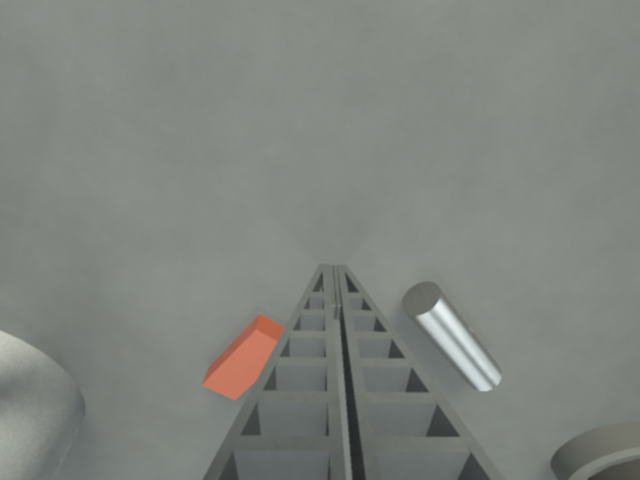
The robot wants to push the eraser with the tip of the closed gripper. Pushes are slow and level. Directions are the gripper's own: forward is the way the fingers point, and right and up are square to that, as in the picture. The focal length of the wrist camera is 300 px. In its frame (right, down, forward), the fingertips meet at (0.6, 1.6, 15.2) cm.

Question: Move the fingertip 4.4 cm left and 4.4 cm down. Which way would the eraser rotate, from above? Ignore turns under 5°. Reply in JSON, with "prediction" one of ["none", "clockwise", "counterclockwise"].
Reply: {"prediction": "counterclockwise"}

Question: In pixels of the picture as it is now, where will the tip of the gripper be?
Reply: (251, 332)

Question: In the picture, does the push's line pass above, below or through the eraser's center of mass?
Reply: Above it
